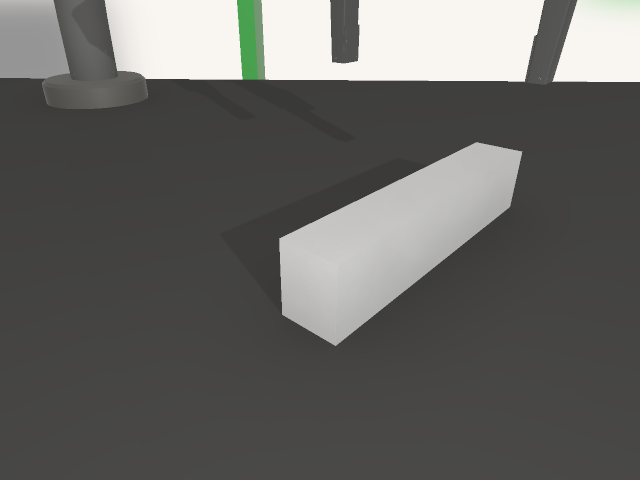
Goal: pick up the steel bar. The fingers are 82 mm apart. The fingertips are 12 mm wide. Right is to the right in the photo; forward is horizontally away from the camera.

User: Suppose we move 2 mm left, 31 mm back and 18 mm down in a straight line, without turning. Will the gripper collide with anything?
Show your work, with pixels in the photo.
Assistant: Path of the gripper's tip: (430, 70) to (437, 129)
Height above the table: 62 mm to 45 mm
Nothing is in the way.
Answer: No.
